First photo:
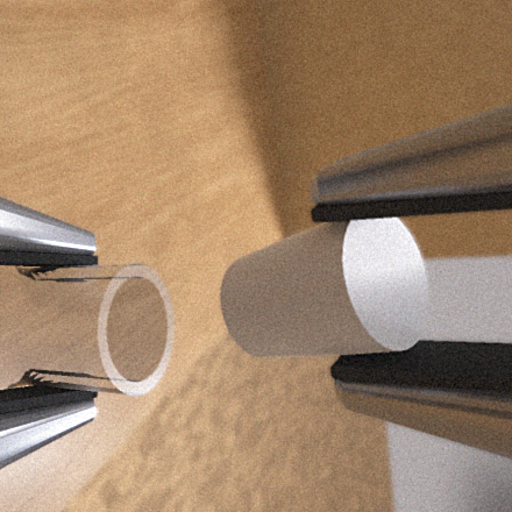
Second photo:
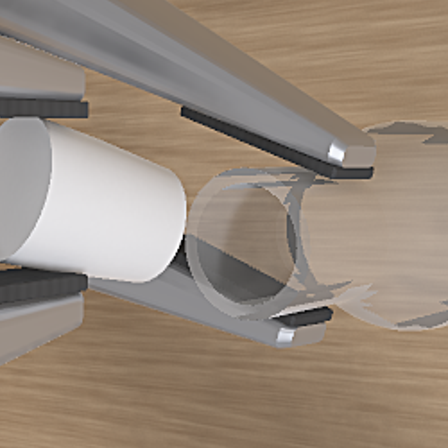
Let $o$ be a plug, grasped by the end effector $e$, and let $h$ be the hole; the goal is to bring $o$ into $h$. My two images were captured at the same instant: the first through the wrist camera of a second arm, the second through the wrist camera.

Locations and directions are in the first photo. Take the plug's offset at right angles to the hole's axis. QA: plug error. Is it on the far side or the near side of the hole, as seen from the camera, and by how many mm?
Near side, 1.4 mm

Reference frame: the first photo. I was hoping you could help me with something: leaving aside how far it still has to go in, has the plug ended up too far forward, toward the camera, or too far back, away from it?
forward

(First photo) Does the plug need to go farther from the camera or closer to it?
Farther from the camera, by 1.4 mm.

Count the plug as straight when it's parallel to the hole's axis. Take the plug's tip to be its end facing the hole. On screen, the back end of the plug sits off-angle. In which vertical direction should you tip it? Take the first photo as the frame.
Down

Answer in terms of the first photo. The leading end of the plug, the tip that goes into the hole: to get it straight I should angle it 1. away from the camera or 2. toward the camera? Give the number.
2

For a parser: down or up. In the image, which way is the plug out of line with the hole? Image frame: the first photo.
up

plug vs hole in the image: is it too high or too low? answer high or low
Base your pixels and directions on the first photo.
high

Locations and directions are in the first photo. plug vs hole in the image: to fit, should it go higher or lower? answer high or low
low
